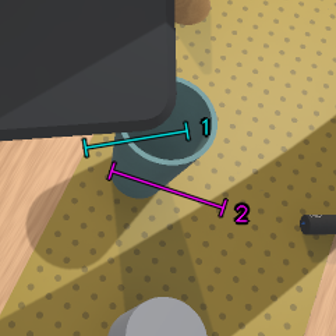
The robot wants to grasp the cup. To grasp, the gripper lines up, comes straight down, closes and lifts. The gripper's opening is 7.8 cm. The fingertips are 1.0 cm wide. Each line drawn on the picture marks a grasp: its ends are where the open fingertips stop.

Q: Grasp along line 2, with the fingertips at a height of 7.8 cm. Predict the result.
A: A finger catches its edge, and pushes it aside.
